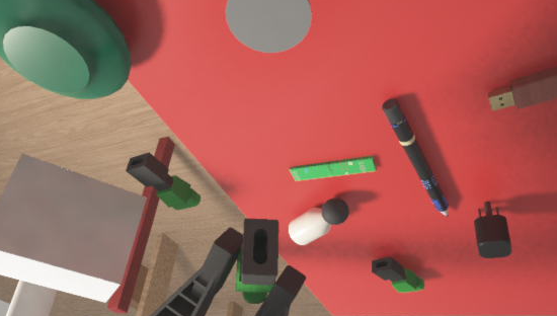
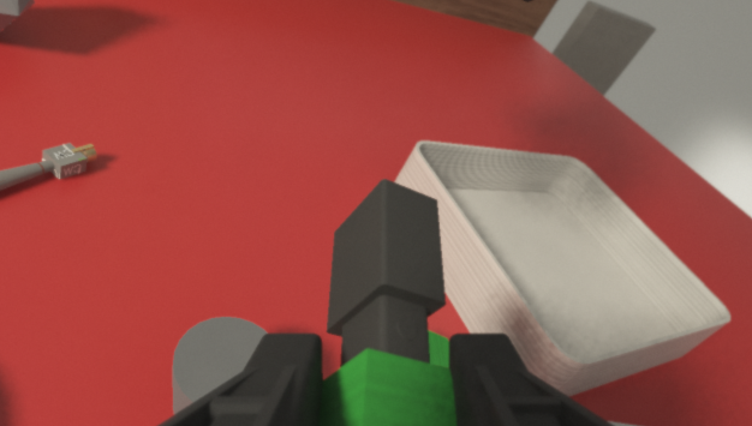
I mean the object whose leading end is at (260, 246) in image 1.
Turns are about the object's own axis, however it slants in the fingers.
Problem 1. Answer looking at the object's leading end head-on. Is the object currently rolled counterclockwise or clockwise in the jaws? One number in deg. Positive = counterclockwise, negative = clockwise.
31
